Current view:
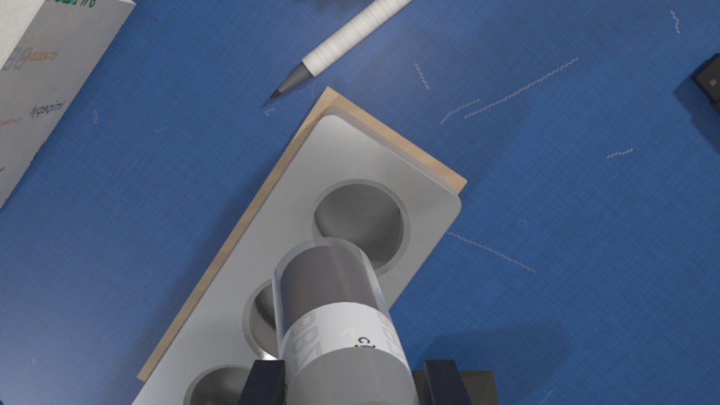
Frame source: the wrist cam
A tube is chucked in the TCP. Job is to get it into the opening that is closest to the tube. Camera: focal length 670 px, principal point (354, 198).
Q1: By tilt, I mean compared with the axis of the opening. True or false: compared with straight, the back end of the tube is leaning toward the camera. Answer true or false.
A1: false

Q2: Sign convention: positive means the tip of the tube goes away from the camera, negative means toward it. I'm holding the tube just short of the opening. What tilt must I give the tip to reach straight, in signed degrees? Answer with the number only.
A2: 12.1

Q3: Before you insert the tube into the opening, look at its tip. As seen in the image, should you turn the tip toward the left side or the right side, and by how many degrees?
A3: The right side, 10.1 degrees

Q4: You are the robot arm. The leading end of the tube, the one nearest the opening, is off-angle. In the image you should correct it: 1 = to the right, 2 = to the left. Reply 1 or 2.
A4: 1

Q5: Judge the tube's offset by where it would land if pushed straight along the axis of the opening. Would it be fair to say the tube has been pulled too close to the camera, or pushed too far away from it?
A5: pushed

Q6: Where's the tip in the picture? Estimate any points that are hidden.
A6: (323, 280)

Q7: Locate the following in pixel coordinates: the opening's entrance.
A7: (357, 230)

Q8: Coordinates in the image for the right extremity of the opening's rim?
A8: (404, 233)

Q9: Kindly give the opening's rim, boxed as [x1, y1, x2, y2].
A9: [311, 185, 404, 275]

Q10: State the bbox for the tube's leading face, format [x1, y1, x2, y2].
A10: [277, 240, 367, 318]

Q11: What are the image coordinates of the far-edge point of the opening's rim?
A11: (354, 274)

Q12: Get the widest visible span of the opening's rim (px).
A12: 93

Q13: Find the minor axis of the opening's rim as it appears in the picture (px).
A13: 90

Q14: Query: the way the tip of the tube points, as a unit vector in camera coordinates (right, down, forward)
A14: [-0.16, -0.42, 0.89]

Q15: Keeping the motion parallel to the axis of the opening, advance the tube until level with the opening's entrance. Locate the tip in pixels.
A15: (327, 246)
